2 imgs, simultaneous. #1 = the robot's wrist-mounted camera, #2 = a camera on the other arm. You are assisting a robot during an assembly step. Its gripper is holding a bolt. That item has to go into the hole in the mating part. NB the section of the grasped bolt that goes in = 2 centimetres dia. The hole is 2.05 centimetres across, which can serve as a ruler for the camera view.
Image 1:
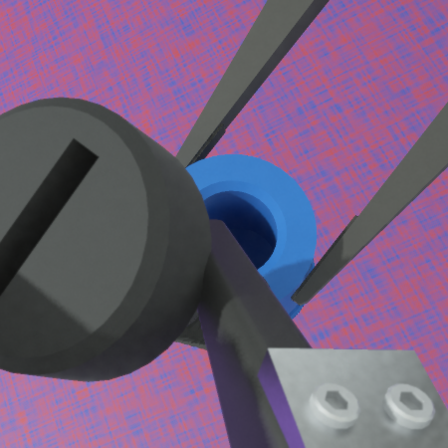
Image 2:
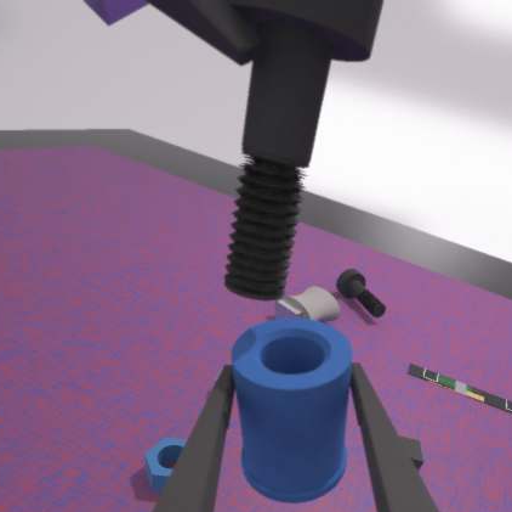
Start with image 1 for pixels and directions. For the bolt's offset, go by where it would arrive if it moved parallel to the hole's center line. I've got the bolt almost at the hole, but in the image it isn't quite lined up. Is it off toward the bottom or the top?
bottom

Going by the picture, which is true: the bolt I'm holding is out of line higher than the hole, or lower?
lower

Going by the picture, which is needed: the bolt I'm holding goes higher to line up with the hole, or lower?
higher

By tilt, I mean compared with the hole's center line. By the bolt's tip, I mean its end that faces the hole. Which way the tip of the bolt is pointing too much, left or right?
It points too much to the right.
